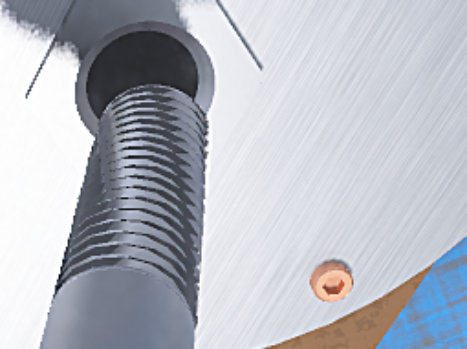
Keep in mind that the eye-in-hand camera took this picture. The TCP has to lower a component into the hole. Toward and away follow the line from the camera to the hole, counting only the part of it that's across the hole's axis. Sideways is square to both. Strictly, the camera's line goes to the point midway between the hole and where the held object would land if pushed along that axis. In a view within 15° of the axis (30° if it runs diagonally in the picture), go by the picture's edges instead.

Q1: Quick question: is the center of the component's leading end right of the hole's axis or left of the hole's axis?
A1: Left
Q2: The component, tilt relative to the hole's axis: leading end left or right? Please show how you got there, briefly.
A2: Leading end at (154, 133)
30 mm back along its center line: (134, 245)
If it were straight, that would be at (201, 230)
The difference has a component of 66.9 px left
At about 8.59 px/mm, that's 66.9 / 8.59 = 7.8 mm
Its back end leans asin(7.8 / 30) = 15° that way, so its leading end points right
Answer: Right
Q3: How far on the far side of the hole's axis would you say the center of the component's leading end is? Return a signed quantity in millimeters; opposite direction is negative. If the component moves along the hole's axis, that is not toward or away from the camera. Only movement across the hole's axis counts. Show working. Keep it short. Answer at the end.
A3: Leading end at (154, 133), hole at (144, 89)
Gap along the axis ≈ 9.1 mm
Pushed straight in, it lands at (142, 110)
Its miss has a component of 18.0 px away from the camera
Scale that way ≈ 6.24 px/mm
Offset = 18.0 / 6.24 = 2.9 mm
Answer: 2.9
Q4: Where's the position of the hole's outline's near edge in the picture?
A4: (120, 41)
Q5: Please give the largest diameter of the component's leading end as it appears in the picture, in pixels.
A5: 105
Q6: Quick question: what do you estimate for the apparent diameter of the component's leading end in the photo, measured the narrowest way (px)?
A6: 91
